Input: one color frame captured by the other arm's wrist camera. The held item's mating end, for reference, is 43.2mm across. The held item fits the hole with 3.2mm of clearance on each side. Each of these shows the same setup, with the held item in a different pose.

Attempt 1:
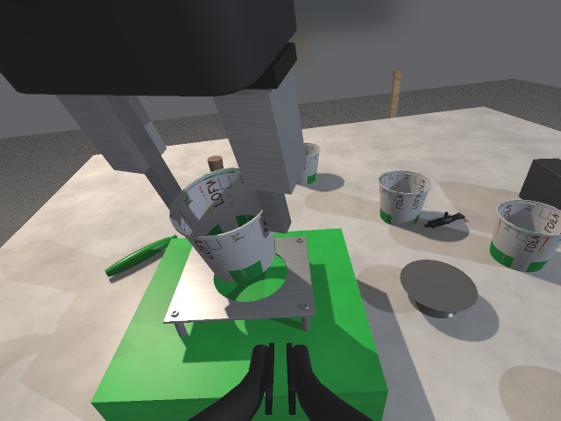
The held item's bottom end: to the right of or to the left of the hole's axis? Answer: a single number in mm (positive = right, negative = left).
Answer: -3
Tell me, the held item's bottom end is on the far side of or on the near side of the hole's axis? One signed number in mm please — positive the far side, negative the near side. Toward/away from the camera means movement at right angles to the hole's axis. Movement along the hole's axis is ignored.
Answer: 2
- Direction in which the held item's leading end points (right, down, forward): [0.17, 0.72, 0.67]

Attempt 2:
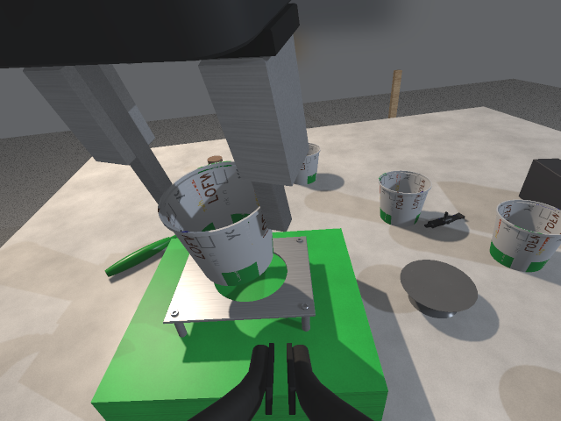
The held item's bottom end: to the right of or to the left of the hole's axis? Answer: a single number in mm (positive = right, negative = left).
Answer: -6
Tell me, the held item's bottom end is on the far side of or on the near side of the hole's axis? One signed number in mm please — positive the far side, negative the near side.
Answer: -10
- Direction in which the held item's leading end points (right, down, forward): [0.14, 0.75, 0.65]

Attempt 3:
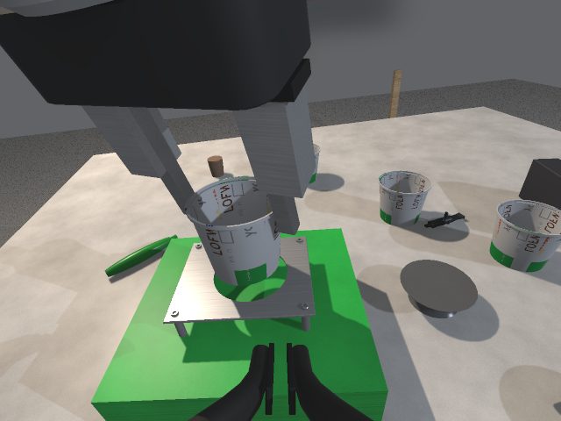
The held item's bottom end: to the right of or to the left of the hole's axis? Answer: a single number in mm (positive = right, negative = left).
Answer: -1
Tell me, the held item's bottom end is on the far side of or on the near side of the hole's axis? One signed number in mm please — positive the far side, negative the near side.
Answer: 1
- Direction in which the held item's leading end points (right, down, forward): [0.08, 0.84, 0.54]

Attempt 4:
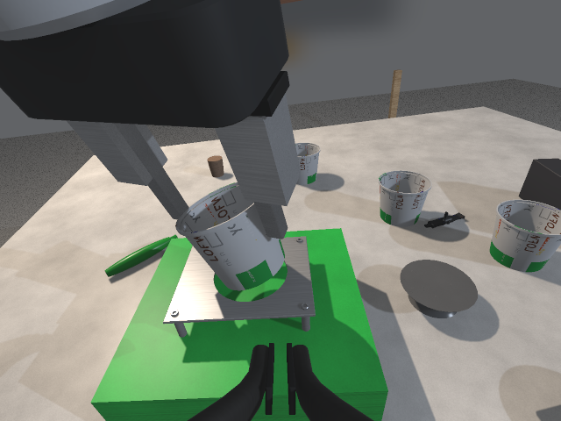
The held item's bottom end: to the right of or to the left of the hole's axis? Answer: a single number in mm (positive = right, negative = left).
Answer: 3
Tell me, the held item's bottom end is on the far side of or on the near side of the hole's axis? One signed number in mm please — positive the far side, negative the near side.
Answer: -3
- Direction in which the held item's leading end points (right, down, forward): [0.36, 0.83, 0.43]

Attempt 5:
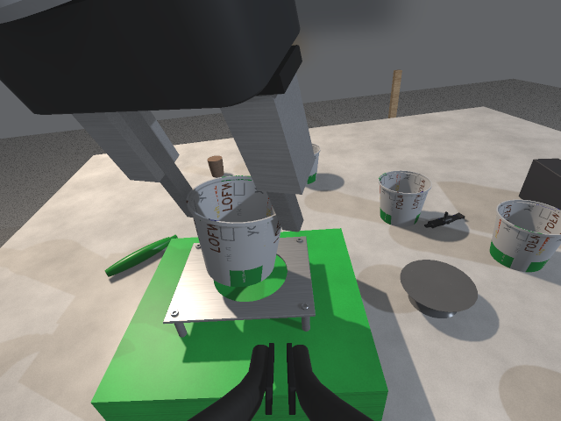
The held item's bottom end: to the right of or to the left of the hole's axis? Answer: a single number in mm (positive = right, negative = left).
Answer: -5
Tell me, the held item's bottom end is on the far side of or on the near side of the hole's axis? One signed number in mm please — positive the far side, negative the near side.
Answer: -2
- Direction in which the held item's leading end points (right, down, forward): [-0.05, 0.86, 0.50]

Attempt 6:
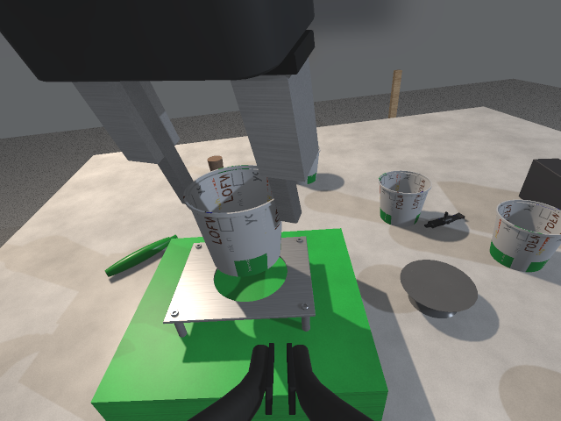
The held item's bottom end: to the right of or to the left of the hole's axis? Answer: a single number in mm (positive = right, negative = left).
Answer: 0
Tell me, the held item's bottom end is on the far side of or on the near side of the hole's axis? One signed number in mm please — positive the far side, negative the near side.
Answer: 0
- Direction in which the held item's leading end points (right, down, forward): [0.08, 0.84, 0.54]

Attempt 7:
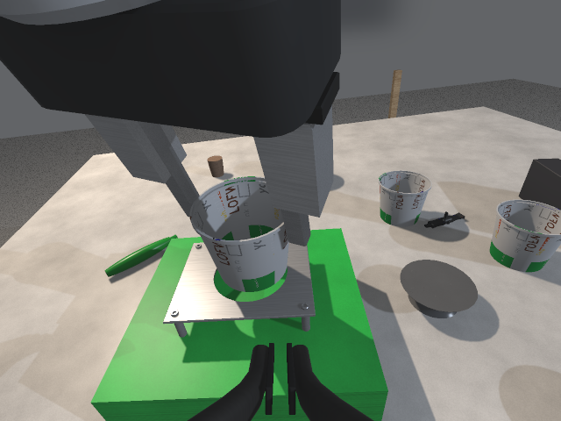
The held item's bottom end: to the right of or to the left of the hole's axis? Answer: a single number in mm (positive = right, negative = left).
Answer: 3
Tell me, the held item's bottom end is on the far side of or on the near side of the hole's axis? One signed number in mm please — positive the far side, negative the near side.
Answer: -5
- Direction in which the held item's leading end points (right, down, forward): [0.07, 0.78, 0.63]

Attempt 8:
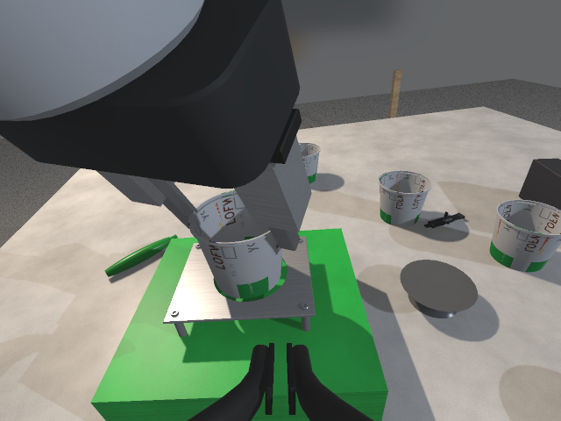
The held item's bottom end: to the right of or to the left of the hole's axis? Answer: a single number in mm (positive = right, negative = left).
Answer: -1
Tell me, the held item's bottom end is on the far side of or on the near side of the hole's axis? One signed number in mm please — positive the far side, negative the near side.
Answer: -2
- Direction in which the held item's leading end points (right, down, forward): [0.08, 0.84, 0.54]
